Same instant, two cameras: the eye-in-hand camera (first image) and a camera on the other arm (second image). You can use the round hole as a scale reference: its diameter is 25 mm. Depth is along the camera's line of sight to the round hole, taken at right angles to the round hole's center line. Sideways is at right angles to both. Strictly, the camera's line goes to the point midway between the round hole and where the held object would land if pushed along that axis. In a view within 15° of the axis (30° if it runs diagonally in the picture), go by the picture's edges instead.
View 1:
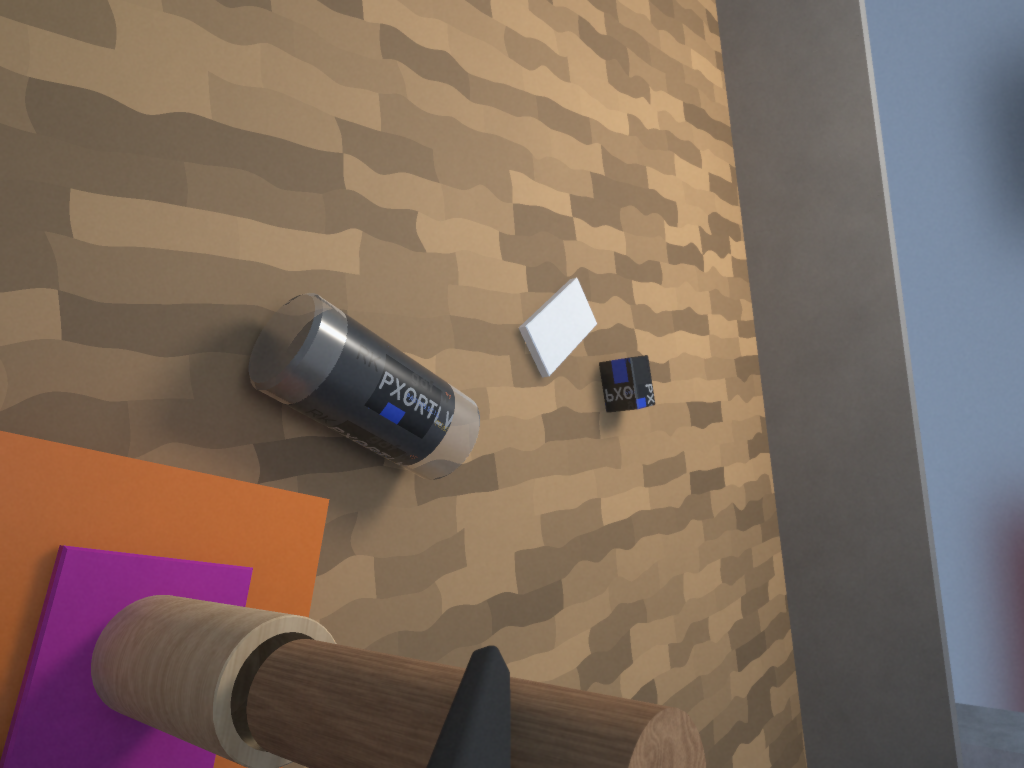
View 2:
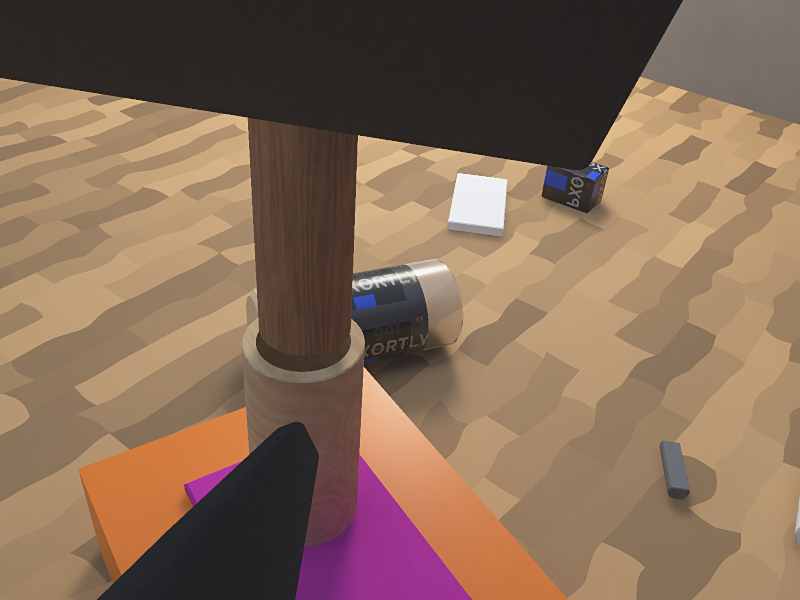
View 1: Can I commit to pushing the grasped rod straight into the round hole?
Yes. It's lined up and straight, so push it straight in.
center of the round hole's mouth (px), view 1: [283, 690]
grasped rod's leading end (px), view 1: [297, 695]
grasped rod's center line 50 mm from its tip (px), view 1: [458, 741]
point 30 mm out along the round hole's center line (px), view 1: [367, 714]
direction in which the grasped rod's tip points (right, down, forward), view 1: [-0.76, 0.11, 0.64]
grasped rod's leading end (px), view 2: [305, 325]
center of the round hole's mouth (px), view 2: [303, 340]
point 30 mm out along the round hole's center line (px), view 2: [302, 244]
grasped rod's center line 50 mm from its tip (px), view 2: [303, 149]
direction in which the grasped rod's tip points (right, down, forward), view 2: [-0.07, 0.80, 0.59]
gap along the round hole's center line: 5.0 mm
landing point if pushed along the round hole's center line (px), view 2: [305, 340]
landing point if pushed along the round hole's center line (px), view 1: [284, 692]
